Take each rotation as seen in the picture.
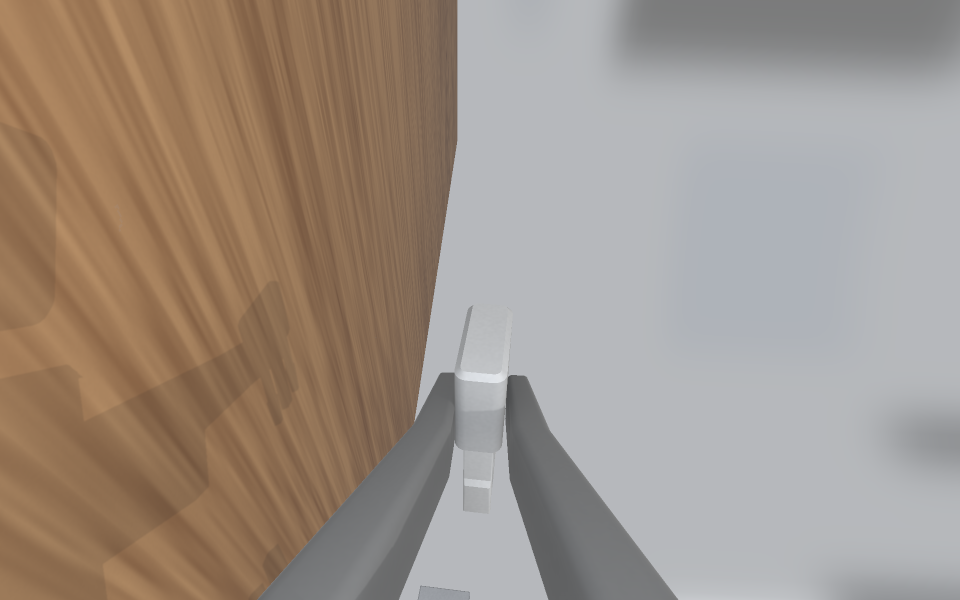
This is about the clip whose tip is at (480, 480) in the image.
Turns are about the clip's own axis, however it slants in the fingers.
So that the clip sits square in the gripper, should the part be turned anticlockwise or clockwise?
anticlockwise

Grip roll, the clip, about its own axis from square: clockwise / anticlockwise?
clockwise
